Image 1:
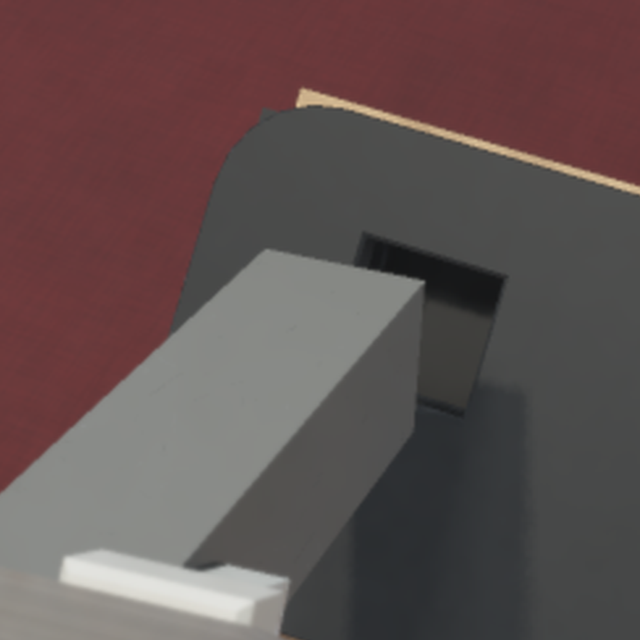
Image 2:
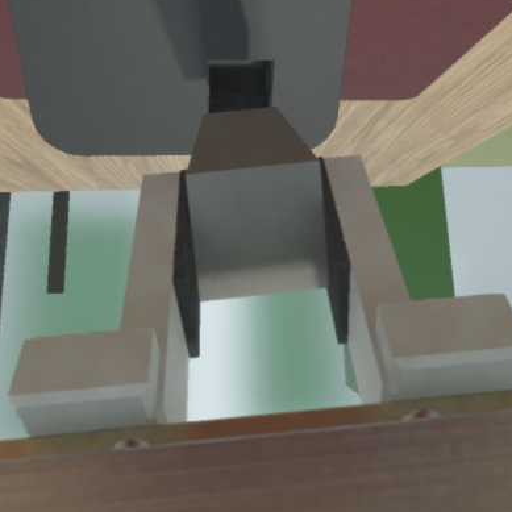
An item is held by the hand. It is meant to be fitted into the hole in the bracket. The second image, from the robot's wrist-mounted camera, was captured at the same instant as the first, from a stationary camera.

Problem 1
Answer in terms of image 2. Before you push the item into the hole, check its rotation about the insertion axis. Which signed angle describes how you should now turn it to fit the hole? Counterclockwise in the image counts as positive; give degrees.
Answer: -6°

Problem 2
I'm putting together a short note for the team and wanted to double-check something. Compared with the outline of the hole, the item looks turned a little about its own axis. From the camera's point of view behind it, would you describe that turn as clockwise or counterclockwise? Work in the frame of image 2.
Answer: Counterclockwise

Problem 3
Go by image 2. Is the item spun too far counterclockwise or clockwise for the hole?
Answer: Counterclockwise

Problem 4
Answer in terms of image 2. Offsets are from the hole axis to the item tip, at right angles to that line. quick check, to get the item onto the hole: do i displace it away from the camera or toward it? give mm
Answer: away from the camera, 2.0 mm

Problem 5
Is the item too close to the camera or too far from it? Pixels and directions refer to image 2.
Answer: Too close

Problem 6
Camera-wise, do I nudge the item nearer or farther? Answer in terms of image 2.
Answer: farther

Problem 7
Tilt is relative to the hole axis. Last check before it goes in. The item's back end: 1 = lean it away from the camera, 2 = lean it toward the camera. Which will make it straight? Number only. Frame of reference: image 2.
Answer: 1

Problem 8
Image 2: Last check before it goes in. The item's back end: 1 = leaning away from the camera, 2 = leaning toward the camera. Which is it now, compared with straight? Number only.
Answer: 2

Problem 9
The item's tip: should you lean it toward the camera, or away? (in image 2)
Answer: toward
